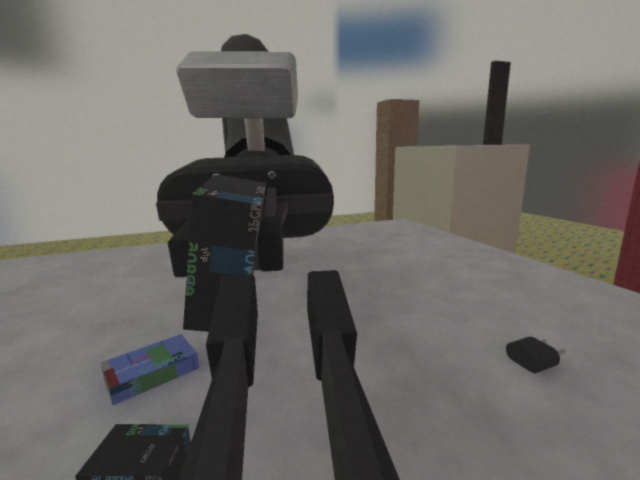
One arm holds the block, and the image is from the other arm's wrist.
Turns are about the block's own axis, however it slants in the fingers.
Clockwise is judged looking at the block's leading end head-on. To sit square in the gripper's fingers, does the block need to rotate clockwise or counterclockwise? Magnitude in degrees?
counterclockwise, 12°
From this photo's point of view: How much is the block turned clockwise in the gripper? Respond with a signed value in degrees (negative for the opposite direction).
12
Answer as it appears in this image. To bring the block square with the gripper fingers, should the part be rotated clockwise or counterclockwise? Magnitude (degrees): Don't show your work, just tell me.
counterclockwise, 12°
